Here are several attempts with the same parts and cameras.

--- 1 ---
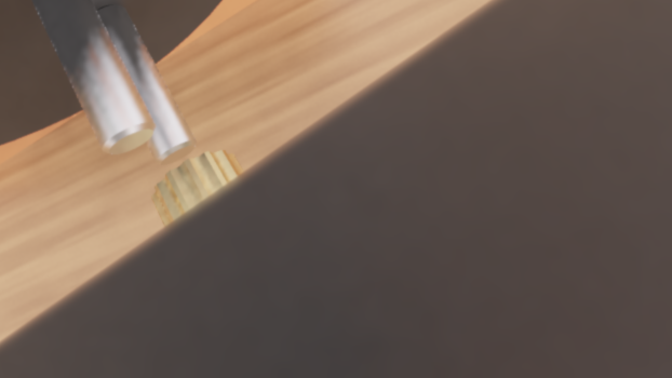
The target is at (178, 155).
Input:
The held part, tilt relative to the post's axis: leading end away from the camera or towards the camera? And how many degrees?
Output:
away, 14 deg

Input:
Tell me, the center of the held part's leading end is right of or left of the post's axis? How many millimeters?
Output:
right, 0.6 mm

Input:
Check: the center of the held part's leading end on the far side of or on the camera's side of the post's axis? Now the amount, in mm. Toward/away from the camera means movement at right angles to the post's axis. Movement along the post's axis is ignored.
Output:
far side, 3.0 mm

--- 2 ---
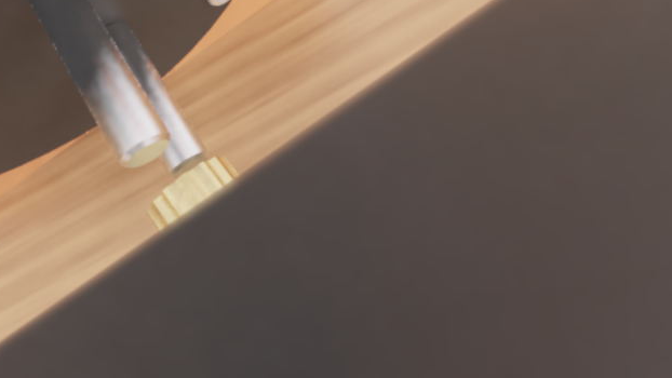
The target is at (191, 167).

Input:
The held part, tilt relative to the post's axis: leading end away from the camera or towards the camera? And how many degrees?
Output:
away, 1 deg

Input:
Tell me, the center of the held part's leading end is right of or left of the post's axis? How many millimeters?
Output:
left, 2.2 mm

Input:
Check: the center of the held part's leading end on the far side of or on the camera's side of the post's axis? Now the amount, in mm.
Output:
far side, 0.6 mm

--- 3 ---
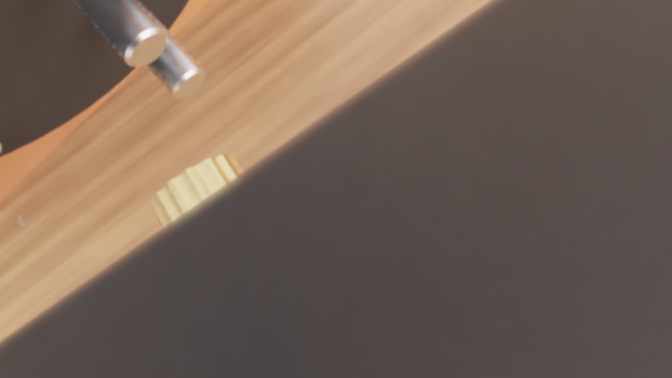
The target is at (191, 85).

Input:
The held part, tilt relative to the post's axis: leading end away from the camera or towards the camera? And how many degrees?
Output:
towards, 2 deg

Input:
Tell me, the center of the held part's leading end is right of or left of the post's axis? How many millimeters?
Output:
left, 11.5 mm

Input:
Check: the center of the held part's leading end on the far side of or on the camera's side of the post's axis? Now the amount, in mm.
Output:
camera's side, 3.1 mm

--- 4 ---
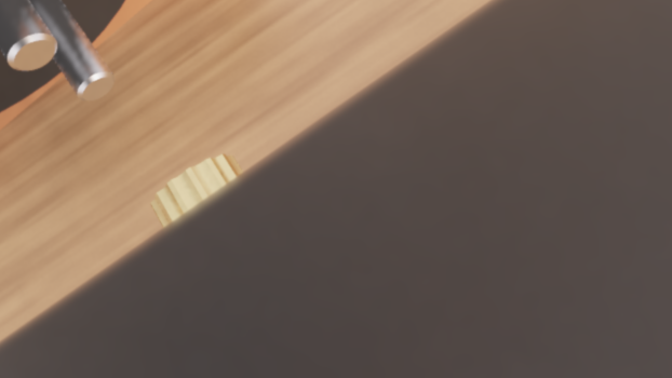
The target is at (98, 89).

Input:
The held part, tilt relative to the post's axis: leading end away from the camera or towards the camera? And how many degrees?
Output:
towards, 1 deg

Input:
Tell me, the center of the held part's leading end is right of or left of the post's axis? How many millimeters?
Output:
right, 4.8 mm

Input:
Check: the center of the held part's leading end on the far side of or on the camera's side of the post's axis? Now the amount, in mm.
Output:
camera's side, 1.0 mm

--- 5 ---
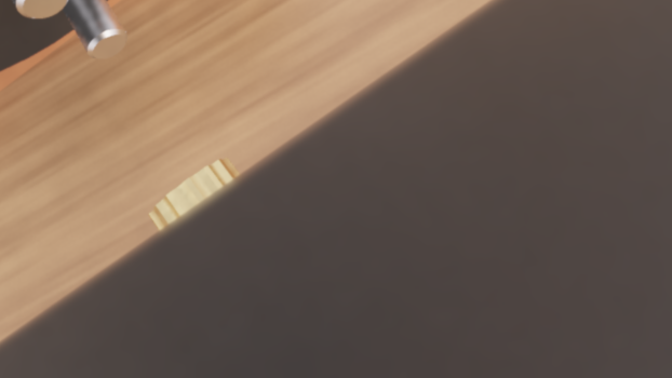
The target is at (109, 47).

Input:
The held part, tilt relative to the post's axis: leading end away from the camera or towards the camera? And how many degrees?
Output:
towards, 6 deg

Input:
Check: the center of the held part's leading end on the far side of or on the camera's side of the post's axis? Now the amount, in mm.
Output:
far side, 4.3 mm

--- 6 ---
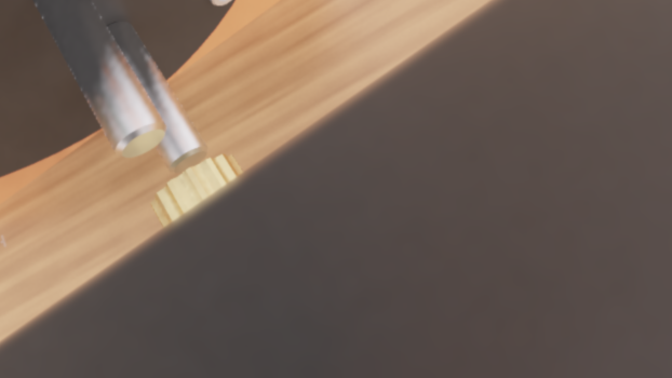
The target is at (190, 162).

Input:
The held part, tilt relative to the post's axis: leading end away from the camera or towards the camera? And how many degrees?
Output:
0 deg

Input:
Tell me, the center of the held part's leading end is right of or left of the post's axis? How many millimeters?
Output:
left, 1.4 mm

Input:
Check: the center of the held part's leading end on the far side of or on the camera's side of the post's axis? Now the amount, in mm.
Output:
far side, 0.4 mm

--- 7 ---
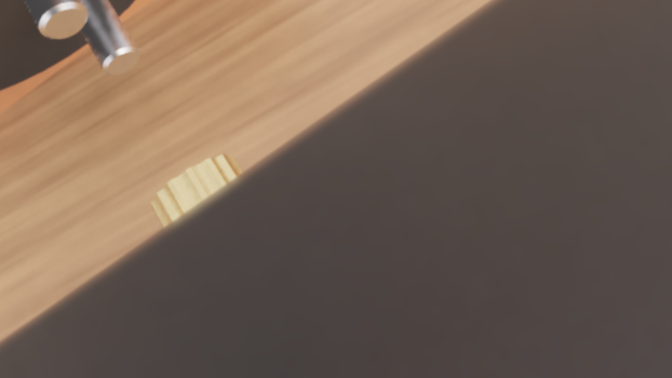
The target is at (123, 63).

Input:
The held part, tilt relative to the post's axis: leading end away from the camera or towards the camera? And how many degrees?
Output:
0 deg

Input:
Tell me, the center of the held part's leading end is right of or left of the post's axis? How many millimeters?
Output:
0.0 mm

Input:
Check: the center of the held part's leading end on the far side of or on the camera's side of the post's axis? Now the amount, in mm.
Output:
0.0 mm

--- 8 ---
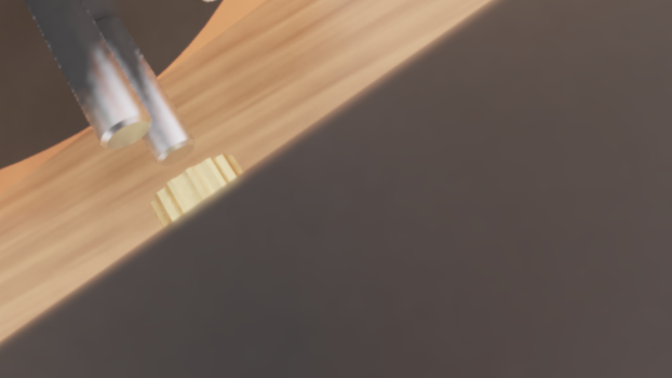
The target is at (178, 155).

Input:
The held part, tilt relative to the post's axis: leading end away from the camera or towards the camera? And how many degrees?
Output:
0 deg

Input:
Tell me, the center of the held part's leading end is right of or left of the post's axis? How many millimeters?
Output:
left, 0.1 mm

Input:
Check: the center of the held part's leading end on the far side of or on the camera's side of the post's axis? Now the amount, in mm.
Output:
0.0 mm
